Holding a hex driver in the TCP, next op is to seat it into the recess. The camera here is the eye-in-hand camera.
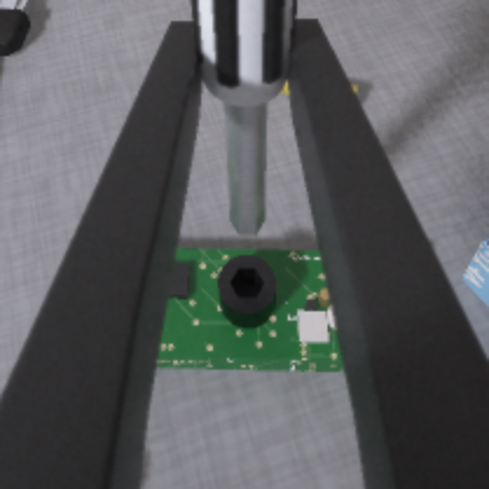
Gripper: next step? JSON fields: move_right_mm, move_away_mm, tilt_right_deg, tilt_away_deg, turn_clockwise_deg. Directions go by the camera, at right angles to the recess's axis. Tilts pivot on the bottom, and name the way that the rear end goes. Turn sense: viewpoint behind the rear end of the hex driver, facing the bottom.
{"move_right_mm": -0.4, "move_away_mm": -6.1, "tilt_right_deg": 0, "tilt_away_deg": 0, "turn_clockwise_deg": 0}
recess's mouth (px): [247, 283]
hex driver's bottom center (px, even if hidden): [247, 221]
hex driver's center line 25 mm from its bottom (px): [246, 175]
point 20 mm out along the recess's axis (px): [246, 254]
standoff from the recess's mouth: 27.6 mm
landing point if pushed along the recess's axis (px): [248, 263]
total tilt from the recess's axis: 0°
